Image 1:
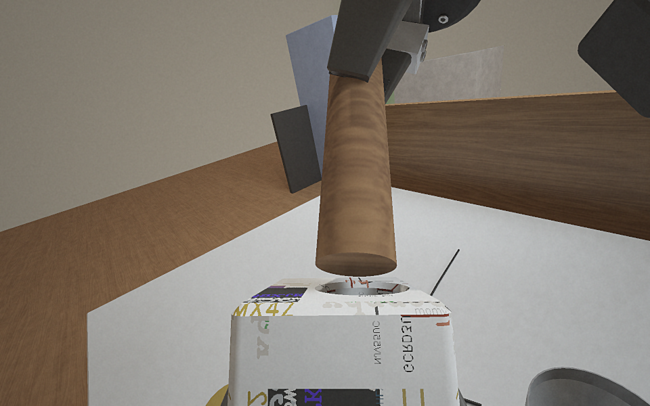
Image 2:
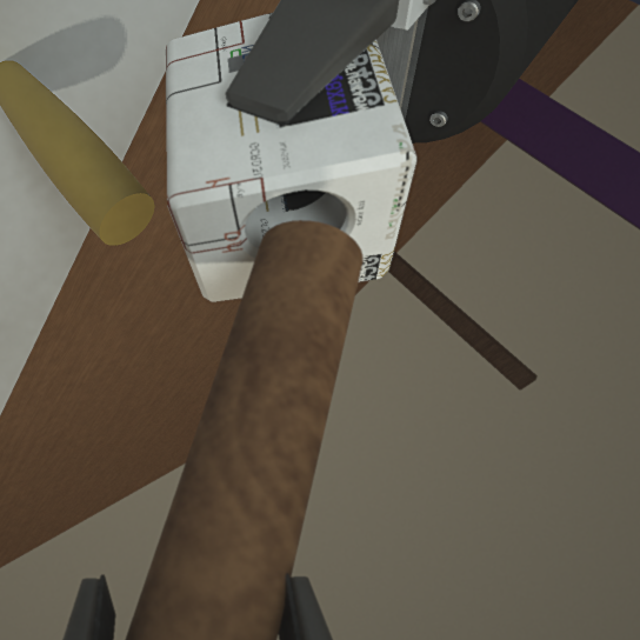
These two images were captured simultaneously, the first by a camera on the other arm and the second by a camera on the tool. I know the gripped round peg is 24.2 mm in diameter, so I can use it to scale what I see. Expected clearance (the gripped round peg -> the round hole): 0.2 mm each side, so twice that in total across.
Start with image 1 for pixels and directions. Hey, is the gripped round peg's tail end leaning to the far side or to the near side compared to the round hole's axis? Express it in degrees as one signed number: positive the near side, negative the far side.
-21

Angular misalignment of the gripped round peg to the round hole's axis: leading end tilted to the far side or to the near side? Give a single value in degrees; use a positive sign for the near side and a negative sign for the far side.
21

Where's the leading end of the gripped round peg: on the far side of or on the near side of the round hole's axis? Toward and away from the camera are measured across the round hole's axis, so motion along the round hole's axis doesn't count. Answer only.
near side

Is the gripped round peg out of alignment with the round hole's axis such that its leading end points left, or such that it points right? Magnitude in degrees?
left, 2 degrees

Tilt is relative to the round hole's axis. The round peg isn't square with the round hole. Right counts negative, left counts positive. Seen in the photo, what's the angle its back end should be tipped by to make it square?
2°
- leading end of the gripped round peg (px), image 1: (355, 266)
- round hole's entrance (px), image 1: (361, 287)
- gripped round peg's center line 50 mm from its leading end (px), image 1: (355, 139)
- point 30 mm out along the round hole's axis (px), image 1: (357, 190)
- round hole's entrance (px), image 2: (295, 230)
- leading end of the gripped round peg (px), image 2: (309, 254)
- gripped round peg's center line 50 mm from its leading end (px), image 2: (253, 451)
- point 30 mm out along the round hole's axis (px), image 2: (313, 340)
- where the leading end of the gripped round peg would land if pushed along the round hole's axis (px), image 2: (306, 232)
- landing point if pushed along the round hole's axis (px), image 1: (356, 288)
